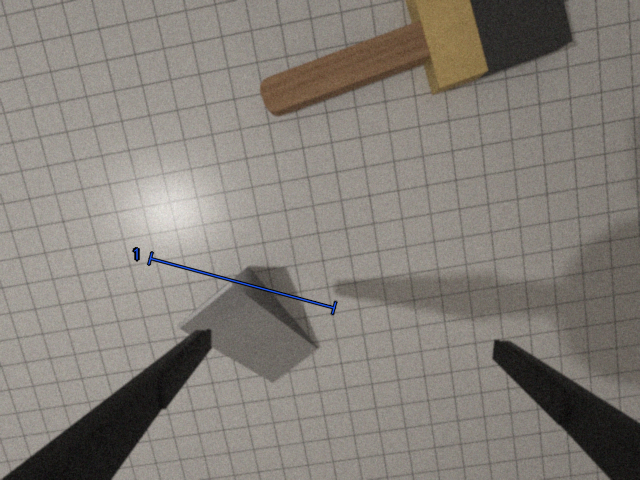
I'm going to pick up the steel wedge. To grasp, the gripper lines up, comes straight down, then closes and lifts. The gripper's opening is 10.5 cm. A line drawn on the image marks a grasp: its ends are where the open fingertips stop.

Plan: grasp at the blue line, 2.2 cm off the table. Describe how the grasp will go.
It slips out as the fingers close.

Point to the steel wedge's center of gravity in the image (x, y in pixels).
(246, 321)
